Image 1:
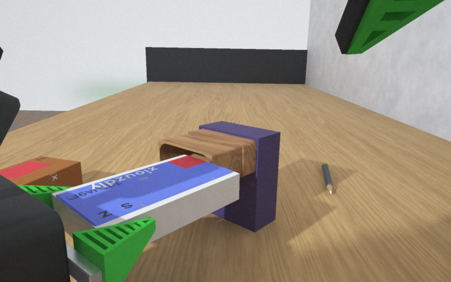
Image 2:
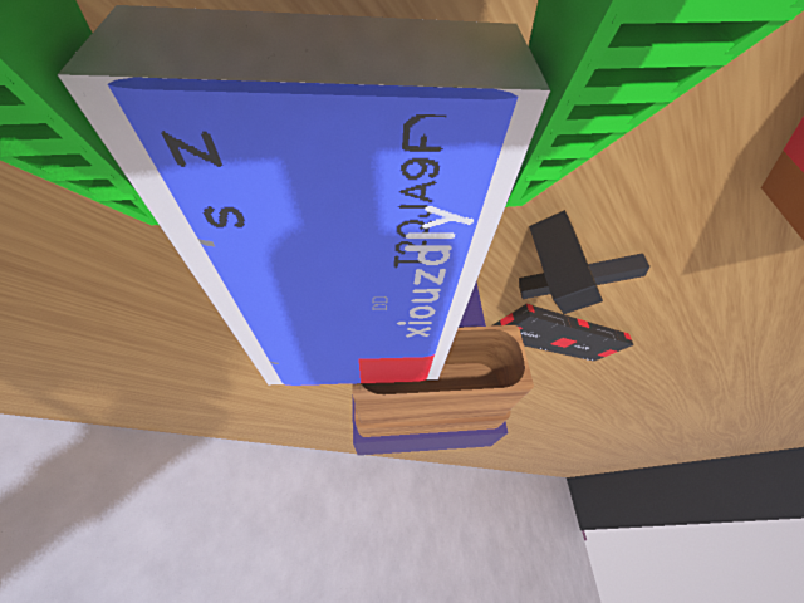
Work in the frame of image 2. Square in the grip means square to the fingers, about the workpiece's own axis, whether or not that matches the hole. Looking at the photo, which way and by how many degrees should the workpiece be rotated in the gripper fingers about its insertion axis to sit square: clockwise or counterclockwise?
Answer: counterclockwise, 2°

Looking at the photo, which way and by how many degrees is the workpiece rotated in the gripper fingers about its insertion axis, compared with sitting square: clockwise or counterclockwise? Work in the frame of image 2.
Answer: clockwise, 2°

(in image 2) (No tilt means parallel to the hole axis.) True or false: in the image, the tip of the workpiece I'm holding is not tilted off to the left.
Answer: False

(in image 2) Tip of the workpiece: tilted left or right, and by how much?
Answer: Left by 2°

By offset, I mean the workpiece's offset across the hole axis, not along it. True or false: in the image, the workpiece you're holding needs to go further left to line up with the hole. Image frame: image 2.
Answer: False

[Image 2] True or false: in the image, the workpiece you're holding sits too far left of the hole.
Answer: True

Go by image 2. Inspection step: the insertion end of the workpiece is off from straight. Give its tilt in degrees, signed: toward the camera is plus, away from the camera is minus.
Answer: 2°
